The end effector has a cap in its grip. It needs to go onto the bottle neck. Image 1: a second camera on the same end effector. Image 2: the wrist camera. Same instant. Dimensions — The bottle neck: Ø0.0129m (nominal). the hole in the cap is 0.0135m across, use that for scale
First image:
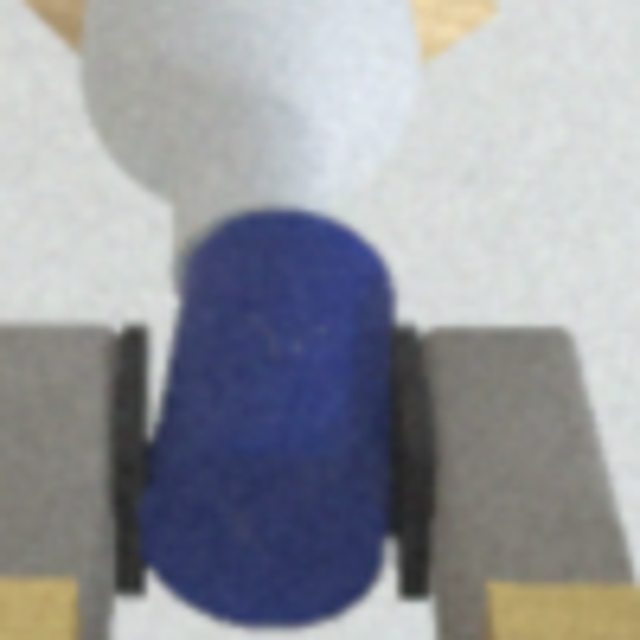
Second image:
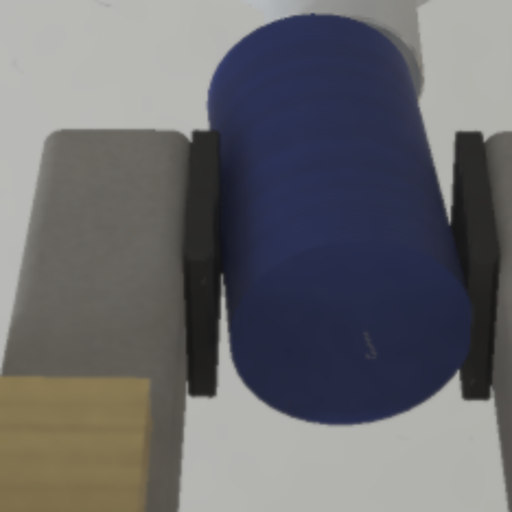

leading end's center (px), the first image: (288, 294)
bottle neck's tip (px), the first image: (252, 278)
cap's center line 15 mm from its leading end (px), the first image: (274, 420)
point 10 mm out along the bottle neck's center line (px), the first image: (254, 357)
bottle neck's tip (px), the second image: (343, 83)
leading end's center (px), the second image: (310, 98)
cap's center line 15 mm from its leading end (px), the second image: (331, 220)
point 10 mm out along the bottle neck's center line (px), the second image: (347, 160)
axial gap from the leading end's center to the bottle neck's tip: 0.21 cm
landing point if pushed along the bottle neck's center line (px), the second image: (309, 82)
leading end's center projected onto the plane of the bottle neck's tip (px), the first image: (287, 278)
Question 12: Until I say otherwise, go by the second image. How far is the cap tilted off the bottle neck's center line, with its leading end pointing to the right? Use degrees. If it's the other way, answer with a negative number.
-5
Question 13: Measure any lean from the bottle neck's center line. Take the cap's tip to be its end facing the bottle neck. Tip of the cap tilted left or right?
Left
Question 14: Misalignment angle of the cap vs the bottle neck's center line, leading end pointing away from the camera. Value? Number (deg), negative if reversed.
0
